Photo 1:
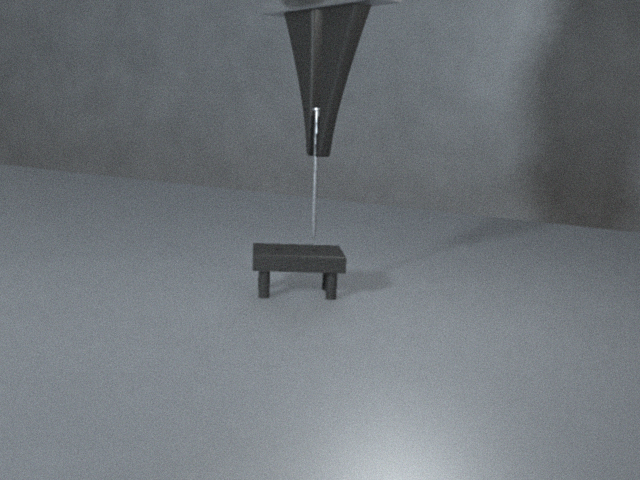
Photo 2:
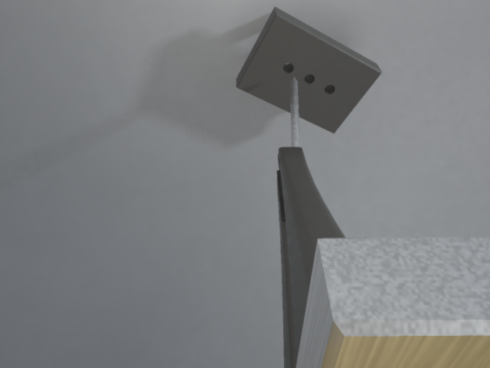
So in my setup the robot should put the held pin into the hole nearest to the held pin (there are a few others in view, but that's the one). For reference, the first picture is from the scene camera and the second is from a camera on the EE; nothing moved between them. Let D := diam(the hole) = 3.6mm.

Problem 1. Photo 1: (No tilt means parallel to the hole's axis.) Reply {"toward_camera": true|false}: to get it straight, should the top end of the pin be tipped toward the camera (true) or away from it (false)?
{"toward_camera": true}

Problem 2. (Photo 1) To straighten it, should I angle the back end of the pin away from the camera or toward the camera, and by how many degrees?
Toward the camera, 9 degrees

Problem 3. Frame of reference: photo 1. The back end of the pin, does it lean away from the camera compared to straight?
Yes

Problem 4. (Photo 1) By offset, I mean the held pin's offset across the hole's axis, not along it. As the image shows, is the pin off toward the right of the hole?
No
